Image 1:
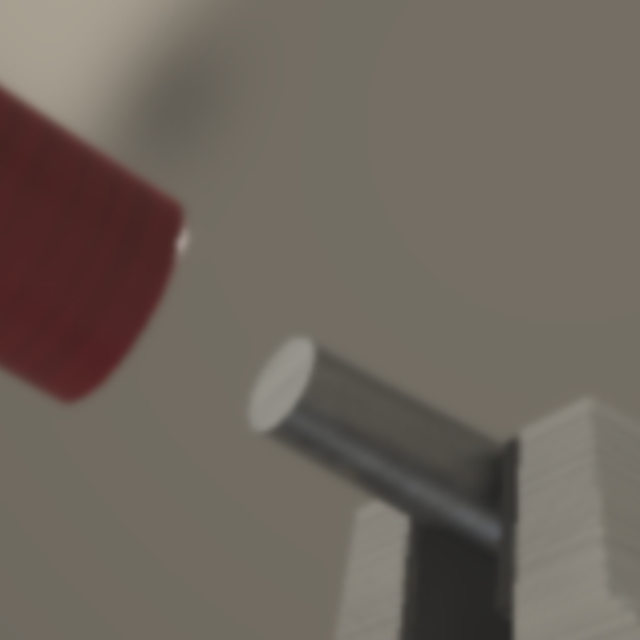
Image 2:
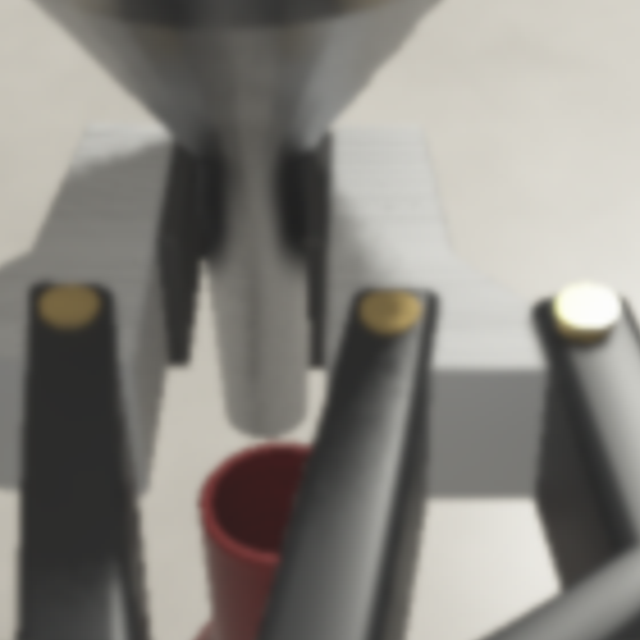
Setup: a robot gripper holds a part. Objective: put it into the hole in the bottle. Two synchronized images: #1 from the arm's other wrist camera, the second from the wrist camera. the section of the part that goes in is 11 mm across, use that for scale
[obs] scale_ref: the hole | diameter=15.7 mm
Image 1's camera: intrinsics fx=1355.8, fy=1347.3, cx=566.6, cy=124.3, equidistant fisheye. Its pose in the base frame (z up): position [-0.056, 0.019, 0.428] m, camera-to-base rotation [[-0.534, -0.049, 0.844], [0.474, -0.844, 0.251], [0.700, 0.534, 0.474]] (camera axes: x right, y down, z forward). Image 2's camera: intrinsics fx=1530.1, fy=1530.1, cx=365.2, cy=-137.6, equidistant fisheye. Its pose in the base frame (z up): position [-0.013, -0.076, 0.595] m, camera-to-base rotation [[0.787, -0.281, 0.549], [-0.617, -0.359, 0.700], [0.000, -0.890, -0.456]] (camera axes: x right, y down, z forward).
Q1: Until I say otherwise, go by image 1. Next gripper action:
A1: It's lined up and straight, so guide it straight in.
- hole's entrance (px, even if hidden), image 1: [120, 302]
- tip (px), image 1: [280, 383]
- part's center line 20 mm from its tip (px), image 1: [460, 482]
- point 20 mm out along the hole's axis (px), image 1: [318, 415]
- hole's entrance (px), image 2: [280, 500]
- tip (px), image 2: [266, 408]
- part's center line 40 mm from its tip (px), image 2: [249, 104]
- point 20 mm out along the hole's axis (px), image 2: [273, 379]
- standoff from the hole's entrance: 15.2 mm
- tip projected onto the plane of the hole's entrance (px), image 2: [272, 498]
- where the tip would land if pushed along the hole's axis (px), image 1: [127, 294]
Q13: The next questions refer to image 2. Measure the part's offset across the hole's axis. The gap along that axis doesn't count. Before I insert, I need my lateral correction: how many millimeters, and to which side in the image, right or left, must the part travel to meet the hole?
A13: 0.9 mm, right
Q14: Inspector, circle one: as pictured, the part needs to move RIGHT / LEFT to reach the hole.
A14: Right
